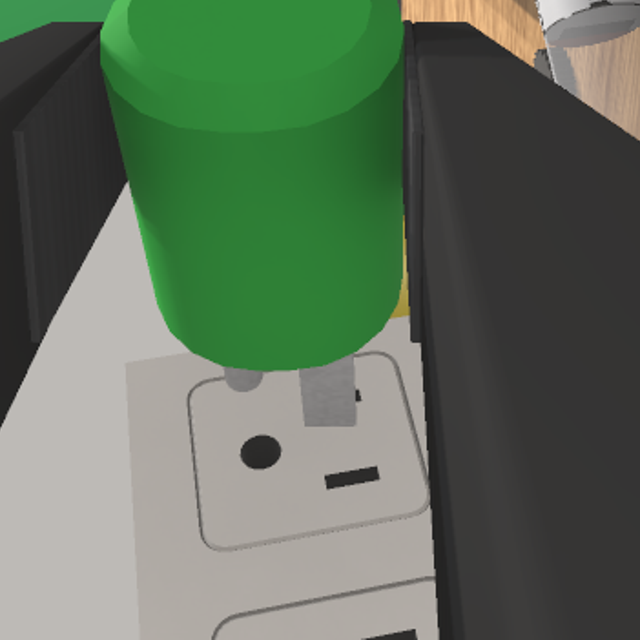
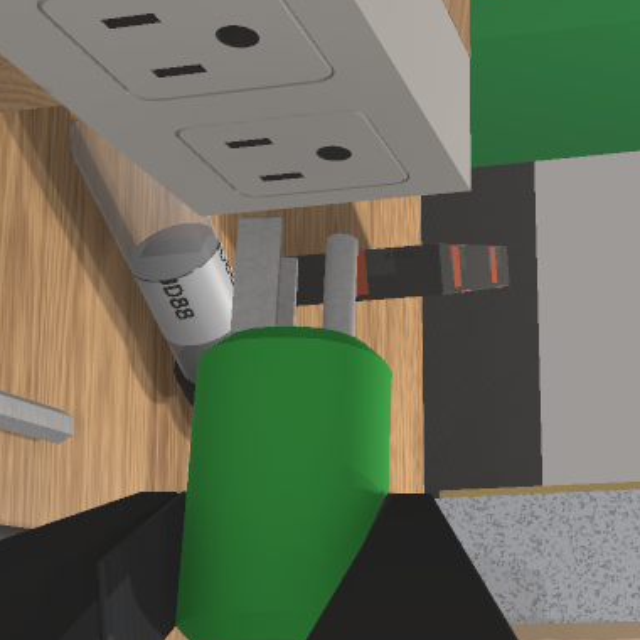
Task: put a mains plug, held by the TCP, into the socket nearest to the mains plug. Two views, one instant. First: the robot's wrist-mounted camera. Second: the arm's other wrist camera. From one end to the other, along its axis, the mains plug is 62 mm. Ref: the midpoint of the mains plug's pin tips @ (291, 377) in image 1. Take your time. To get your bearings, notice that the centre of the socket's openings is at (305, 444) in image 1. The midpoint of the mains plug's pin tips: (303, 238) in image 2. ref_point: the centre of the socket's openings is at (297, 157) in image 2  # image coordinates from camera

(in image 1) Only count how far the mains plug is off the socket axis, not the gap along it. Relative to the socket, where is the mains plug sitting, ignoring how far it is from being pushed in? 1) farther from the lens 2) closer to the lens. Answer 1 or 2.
1
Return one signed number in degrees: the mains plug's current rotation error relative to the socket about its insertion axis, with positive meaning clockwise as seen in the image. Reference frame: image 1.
11.3
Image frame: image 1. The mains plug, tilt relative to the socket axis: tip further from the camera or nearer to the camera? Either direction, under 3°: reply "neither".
further
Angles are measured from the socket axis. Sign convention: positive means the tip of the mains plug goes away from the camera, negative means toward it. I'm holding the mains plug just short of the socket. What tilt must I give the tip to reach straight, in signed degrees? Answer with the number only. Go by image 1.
-7.5
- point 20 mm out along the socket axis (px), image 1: (295, 343)
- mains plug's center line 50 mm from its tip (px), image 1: (260, 102)
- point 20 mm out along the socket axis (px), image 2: (295, 282)
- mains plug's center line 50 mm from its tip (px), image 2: (285, 561)
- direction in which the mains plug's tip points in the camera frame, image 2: [0.00, -0.95, 0.32]
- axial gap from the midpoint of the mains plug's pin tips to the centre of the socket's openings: 12.8 mm
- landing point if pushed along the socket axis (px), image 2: (305, 159)
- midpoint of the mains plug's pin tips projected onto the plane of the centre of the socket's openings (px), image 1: (297, 439)
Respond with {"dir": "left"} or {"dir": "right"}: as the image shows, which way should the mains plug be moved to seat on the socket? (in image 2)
{"dir": "left"}
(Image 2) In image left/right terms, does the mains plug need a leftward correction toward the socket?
Yes
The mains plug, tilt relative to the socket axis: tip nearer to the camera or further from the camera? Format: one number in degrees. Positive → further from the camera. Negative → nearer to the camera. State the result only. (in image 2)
7.3
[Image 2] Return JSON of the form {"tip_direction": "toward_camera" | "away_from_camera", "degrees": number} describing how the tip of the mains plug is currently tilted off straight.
{"tip_direction": "away_from_camera", "degrees": 7.3}
